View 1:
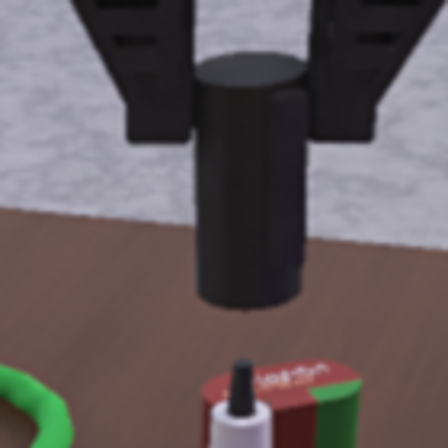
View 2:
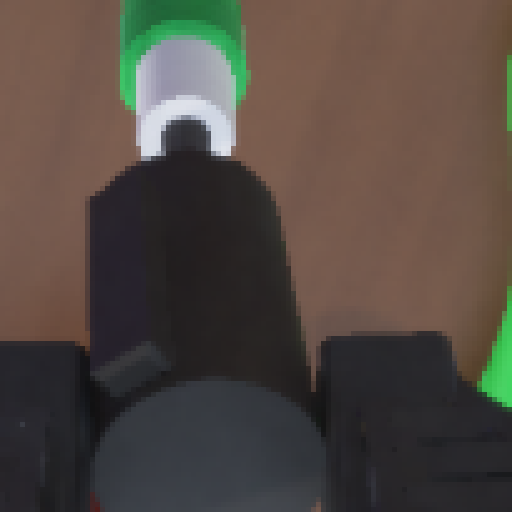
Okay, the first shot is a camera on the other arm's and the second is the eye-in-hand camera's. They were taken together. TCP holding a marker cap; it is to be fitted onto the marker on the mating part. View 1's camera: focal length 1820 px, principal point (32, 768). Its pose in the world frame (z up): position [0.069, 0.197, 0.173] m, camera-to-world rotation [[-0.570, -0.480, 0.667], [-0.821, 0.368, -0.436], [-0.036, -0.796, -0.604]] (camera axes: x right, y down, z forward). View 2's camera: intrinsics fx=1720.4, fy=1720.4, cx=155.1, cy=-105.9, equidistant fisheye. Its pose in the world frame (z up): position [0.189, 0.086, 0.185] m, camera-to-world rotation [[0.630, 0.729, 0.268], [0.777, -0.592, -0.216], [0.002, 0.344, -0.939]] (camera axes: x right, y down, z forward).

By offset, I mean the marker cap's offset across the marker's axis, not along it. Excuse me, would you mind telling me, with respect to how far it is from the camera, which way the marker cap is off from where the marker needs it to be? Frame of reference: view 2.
Too near the camera

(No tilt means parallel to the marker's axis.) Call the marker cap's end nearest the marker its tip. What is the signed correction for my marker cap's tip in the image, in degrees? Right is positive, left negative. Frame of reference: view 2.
2°

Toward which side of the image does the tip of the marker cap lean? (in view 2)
Left
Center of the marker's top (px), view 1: (243, 362)
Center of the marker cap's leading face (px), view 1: (249, 290)
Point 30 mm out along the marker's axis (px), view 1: (251, 140)
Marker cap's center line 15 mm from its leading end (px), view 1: (249, 176)
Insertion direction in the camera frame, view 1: [0.04, 0.80, 0.60]
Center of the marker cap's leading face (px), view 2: (185, 230)
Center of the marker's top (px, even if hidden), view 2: (187, 183)
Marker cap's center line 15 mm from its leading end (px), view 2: (197, 347)
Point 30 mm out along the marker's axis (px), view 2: (195, 413)
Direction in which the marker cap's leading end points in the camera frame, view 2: [-0.04, -0.33, 0.94]
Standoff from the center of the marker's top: 11 mm
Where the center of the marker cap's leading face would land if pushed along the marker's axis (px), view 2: (183, 155)
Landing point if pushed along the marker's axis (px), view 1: (246, 370)
